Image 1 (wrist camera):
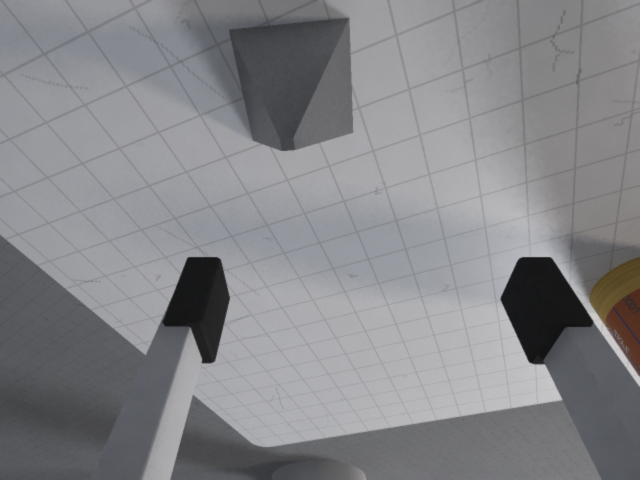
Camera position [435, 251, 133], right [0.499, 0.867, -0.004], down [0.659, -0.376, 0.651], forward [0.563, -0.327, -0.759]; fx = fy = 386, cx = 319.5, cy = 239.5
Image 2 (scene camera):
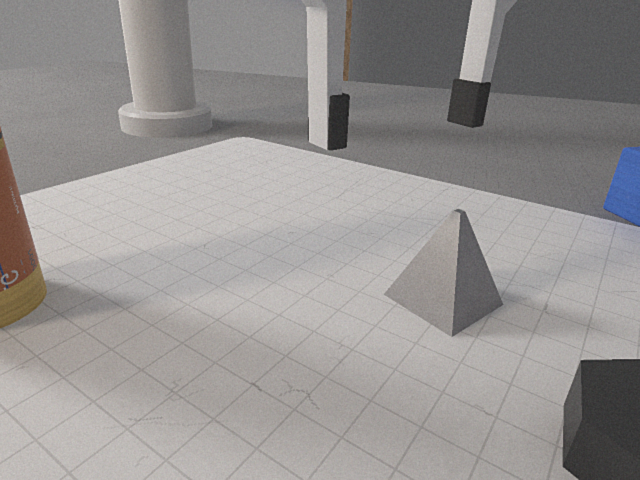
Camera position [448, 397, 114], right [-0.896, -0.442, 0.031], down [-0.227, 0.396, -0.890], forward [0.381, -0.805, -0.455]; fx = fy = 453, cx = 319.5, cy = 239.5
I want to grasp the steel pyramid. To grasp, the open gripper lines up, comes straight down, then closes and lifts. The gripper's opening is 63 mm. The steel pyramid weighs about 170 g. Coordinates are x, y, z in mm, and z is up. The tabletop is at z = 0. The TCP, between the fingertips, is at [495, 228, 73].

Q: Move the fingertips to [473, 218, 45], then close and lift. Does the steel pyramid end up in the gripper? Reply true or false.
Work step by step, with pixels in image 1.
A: Open fingertips: [161, 164] and [409, 164]
Their height above the table: 45 mm
Way in: clear.
Between the pads: nothing. They close 2 mm short of it.
Answer: false
